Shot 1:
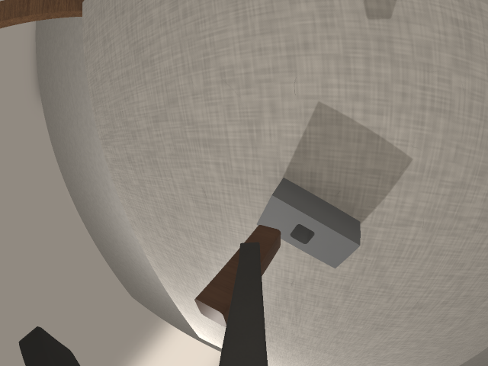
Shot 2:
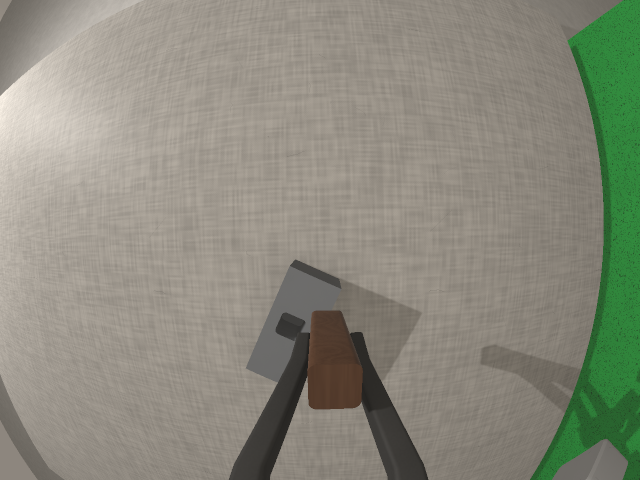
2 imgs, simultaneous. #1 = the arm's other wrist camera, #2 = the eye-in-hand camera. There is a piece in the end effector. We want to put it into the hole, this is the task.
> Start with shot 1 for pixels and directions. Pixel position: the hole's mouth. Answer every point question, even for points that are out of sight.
(302, 234)
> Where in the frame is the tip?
(269, 236)
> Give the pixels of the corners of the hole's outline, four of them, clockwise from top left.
(298, 223), (316, 233), (305, 245), (289, 235)
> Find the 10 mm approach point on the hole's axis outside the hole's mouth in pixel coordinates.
(299, 241)
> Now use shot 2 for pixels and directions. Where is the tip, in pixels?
(327, 325)
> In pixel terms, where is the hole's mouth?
(290, 327)
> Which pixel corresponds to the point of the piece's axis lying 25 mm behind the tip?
(328, 339)
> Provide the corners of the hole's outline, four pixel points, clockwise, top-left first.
(283, 311), (307, 321), (297, 342), (273, 332)
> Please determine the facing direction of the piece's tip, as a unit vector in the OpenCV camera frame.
[-0.01, 0.01, 1.00]
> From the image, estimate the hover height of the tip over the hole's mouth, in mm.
42.6
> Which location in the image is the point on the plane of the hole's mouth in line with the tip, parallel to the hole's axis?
(326, 305)
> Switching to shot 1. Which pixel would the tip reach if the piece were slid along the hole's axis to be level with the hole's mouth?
(284, 207)
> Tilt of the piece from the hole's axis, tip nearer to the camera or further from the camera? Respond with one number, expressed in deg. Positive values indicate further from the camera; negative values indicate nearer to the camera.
1
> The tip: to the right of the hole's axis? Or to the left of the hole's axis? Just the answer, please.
Left
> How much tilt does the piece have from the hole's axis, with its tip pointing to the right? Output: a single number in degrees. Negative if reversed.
4
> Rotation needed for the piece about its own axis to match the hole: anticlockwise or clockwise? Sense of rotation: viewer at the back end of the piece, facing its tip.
Clockwise
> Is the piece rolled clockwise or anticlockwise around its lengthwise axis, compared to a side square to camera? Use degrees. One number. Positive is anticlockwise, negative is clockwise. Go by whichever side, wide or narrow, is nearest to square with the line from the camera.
26
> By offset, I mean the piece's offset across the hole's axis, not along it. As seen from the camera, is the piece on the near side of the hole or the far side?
near
